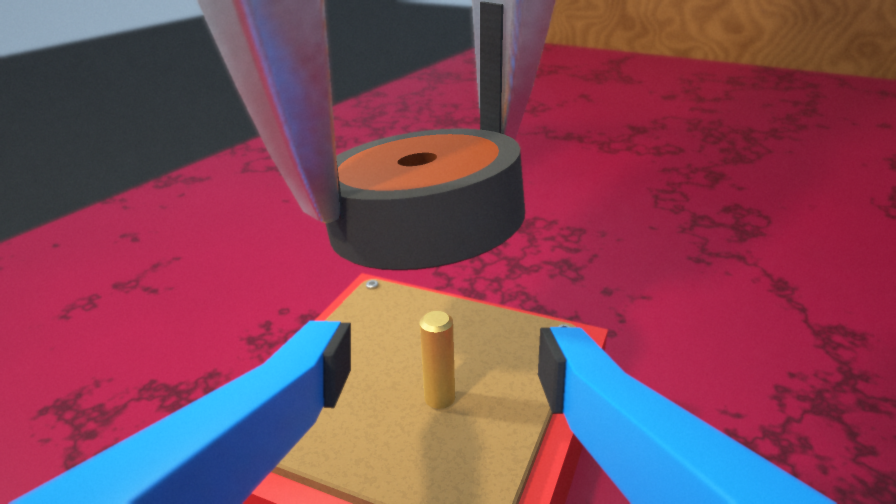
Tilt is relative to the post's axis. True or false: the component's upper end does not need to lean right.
false

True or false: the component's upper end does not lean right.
true

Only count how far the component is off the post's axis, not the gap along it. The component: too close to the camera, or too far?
Too far

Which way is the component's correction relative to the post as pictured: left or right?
Right

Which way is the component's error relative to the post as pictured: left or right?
Left

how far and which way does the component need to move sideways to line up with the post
1.0 mm right

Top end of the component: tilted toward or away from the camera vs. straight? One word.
away
